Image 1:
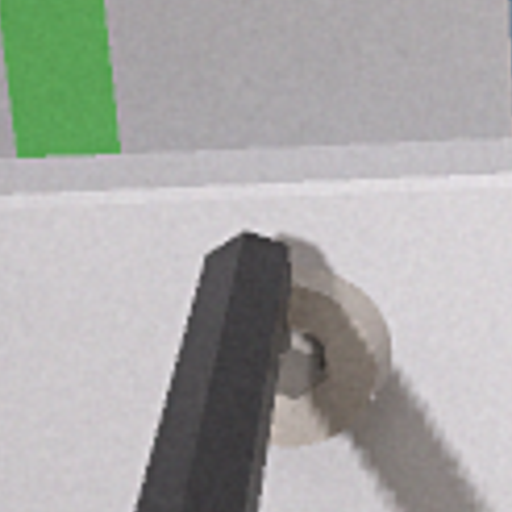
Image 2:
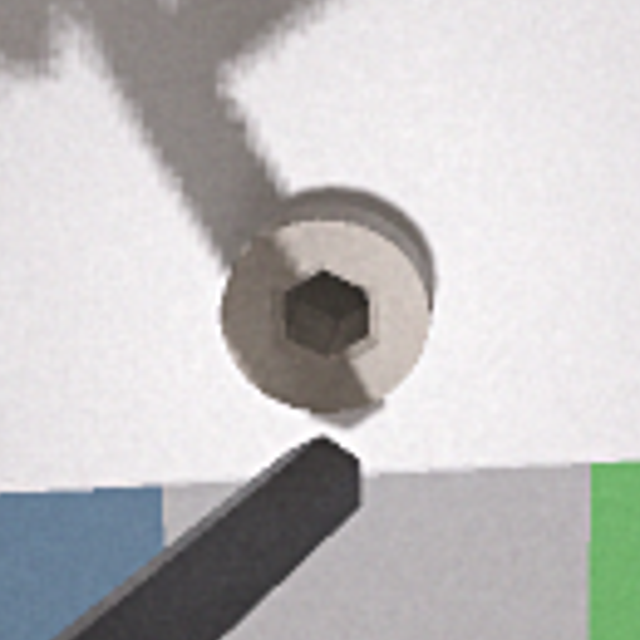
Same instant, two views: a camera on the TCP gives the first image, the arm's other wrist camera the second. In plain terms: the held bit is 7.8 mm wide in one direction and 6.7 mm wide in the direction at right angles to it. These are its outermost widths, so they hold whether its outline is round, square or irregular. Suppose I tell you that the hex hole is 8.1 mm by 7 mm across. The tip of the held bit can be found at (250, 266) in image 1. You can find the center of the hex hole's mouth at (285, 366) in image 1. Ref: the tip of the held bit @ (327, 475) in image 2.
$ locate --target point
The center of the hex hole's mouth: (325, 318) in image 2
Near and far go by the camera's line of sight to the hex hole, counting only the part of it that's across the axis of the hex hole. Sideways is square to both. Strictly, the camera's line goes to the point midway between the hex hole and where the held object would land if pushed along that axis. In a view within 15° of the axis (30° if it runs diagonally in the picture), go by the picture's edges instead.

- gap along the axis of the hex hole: 4.3 mm
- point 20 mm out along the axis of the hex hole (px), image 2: (294, 423)
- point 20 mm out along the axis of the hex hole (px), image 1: (181, 470)
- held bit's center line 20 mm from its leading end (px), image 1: (228, 368)
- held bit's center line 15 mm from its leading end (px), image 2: (238, 553)
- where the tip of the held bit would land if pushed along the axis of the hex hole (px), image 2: (332, 451)
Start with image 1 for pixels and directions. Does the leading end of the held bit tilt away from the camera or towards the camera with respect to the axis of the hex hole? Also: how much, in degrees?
12 degrees away
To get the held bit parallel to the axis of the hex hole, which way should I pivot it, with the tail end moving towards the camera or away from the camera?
away
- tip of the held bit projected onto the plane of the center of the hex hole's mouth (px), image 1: (270, 249)
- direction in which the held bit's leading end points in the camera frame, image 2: [0.24, -0.17, 0.95]
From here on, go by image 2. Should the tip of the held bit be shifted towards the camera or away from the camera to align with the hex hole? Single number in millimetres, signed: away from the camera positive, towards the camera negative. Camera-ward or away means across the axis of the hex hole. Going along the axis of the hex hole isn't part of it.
-11.7
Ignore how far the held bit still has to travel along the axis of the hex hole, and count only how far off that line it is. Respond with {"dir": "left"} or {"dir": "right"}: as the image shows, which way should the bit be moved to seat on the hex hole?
{"dir": "left"}
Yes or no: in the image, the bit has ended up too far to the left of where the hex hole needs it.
No
